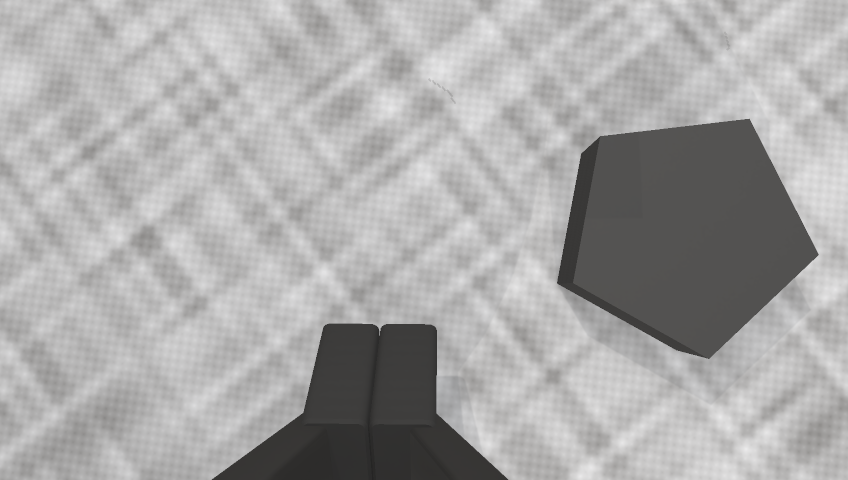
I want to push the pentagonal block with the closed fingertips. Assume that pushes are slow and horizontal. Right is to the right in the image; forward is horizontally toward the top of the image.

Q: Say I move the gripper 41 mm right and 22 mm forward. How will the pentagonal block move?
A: It slides along with almost no turn.

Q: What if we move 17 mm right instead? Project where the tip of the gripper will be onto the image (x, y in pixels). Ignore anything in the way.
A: [470, 369]

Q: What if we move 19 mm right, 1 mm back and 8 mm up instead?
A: [484, 378]

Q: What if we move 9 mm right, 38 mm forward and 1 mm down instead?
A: [428, 170]

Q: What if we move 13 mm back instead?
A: [382, 441]
